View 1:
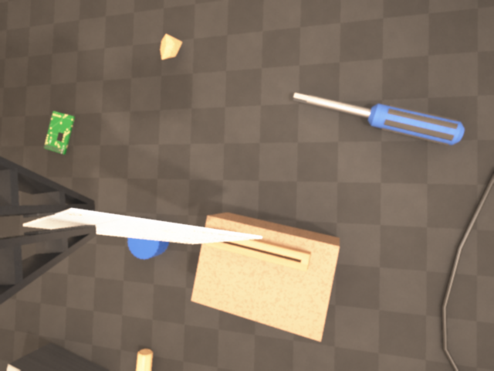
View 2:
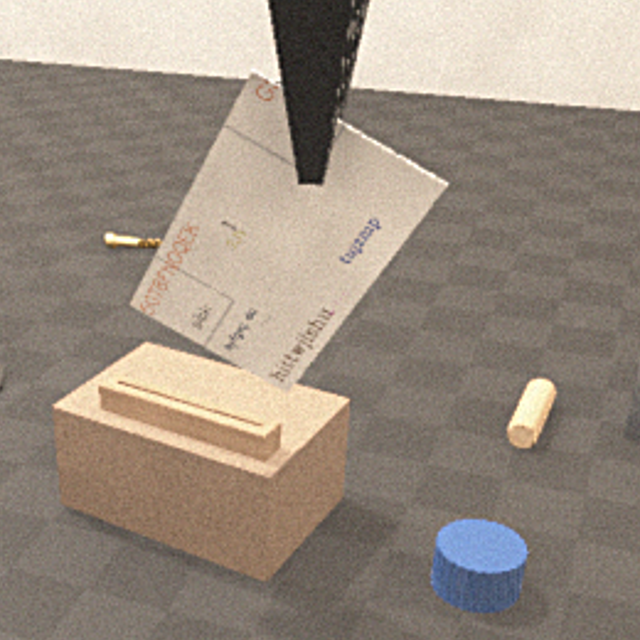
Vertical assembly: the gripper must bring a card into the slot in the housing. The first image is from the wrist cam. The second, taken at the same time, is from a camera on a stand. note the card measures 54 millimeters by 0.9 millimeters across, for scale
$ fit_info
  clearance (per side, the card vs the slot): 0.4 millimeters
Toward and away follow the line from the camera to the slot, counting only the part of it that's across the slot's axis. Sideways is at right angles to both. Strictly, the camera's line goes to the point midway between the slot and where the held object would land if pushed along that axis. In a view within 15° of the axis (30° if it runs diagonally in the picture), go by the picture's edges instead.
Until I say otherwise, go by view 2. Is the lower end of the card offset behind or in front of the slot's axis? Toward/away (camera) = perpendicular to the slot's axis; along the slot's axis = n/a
In front
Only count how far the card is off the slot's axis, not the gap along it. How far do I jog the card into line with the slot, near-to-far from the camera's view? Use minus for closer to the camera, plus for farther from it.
+11.4 mm
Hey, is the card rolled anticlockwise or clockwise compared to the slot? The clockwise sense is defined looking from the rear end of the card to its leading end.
Anticlockwise
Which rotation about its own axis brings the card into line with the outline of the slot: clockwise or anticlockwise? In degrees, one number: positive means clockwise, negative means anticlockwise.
17
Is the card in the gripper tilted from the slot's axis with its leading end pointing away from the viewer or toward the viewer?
Away
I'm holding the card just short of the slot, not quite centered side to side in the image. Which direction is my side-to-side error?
Rightward.
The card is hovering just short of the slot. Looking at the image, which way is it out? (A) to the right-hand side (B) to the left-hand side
A
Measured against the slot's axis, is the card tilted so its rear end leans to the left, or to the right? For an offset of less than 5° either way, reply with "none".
Right
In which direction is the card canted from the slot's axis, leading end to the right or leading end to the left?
Left
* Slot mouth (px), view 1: (254, 249)
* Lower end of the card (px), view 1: (223, 240)
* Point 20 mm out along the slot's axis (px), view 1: (245, 255)
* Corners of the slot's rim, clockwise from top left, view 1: (213, 237), (300, 259), (299, 262), (212, 240)
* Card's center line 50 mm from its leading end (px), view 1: (136, 229)
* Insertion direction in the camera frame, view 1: [0.28, 0.04, 0.96]
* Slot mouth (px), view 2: (187, 402)
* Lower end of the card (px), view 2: (209, 348)
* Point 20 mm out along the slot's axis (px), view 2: (186, 346)
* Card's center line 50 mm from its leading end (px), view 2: (283, 232)
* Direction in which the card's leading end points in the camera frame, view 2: [-0.37, 0.55, 0.75]
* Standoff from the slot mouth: 24.7 mm
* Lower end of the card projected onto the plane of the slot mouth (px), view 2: (209, 420)
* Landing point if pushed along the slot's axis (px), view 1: (237, 235)
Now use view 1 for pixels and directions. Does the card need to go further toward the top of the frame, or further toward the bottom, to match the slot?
Further toward the bottom
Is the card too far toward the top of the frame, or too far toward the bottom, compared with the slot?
Too far toward the top
